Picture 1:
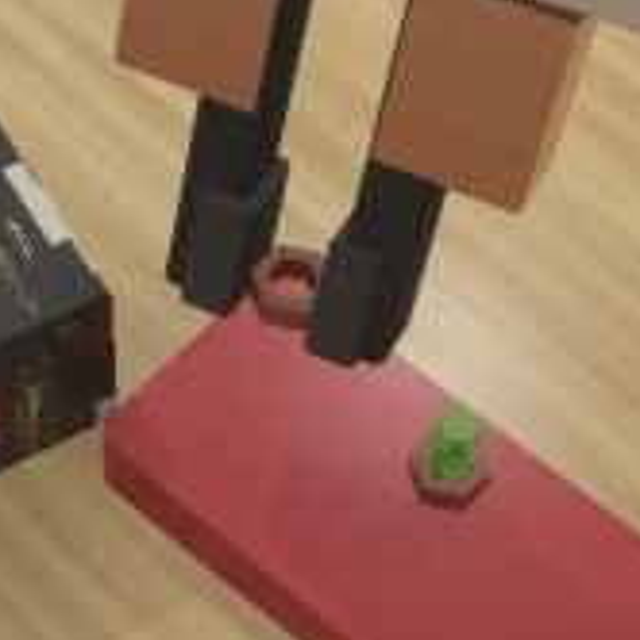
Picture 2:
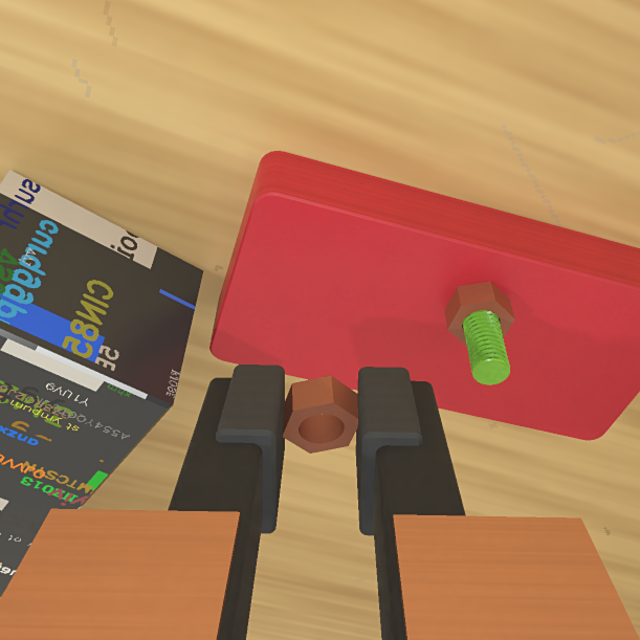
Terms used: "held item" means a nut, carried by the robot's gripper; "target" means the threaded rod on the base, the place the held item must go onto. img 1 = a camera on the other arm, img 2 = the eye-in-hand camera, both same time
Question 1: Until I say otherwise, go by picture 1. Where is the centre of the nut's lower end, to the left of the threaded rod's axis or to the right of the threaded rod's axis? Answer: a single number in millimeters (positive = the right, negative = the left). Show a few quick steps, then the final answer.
Leading end at (288, 298), threaded rod at (459, 422)
Gap along the axis ≈ 8.4 mm
Pushed straight on, it lands at (285, 332)
Its miss has a component of 184.5 px to the left
Scale that way ≈ 7.58 px/mm
Offset = 184.5 / 7.58 = 24.3 mm
So: -24.3
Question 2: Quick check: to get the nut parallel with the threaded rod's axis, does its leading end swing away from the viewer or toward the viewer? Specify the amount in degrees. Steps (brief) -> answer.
If it were straight, the nut would be seen about 33° from end-on
It's seen about 32° from end-on
Its rear end leans 33 - 32 = 1° toward the viewer, so its leading end points away from the viewer
So: Toward, 1 degree
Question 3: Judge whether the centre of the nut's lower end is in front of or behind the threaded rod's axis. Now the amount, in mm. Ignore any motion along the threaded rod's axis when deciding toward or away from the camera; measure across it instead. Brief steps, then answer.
Picture 1: leading end at (288, 298), threaded rod at (459, 422)
Picture 2: leading end at (319, 399), threaded rod at (491, 372)
Let g be the gap along the axis, d the offset away from picture 1's camera, and s the offset to the right in picture 1
s ≈ -24.3 mm
In picture 1 it looks 11.4 mm out along the axis: 0.51 g + 0.86 d + 0.07 s = 11.4
In picture 2 it looks -0.4 mm out along the axis: 0.75 g - 0.66 d = -0.4
Solving: g = 8.5 mm, d = 10.2 mm
So: Behind, 10.2 mm
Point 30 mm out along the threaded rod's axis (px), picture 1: (486, 298)
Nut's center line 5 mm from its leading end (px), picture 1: (293, 278)
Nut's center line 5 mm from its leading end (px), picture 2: (321, 428)
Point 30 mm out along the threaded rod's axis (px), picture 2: (531, 557)
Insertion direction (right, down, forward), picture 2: [0.01, -0.60, 0.80]
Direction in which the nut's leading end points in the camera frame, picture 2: [-0.07, -0.60, 0.80]
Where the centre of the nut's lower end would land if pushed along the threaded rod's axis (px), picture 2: (320, 356)
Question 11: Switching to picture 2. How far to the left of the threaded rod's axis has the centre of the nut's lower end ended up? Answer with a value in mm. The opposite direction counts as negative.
+25.5
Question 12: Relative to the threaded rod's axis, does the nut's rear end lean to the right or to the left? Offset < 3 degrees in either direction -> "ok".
Right
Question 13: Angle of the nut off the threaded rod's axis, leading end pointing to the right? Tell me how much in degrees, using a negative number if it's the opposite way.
-4
